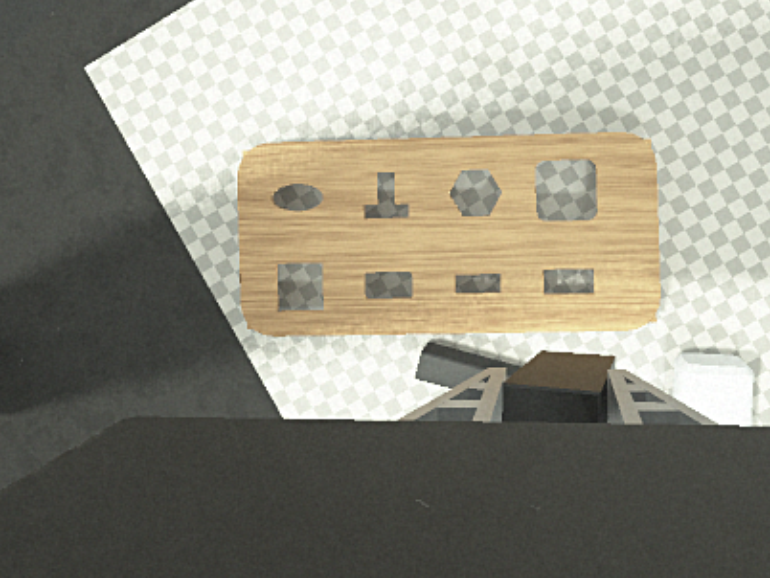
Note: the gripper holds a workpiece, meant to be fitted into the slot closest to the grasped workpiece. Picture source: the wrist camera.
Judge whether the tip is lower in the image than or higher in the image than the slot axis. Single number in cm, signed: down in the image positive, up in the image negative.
+0.36
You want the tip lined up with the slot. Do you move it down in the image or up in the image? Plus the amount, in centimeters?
0.36 cm up
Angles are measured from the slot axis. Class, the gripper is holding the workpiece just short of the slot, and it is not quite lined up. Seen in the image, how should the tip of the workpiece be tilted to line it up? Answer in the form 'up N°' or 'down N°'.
up 10°
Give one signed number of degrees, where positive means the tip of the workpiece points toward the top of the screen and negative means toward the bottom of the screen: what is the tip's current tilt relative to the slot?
-10
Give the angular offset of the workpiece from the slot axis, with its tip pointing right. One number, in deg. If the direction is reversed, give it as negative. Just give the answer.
+12
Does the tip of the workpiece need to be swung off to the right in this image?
No.
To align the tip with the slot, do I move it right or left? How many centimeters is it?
0.03 cm left
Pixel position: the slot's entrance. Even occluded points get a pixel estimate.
[568, 282]
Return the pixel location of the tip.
[578, 370]
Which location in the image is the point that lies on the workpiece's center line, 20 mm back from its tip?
[565, 389]
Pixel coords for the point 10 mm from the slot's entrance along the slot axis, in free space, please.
[569, 287]
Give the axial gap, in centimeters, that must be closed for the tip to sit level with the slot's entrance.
Unclear from nearly end-on: about 7.80 to 10.20 cm. A look from the side would help.
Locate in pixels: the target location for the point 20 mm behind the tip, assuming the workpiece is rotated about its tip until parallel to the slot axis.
[581, 405]
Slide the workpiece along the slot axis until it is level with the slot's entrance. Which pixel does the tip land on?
[569, 289]
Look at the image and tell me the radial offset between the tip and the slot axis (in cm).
0.36
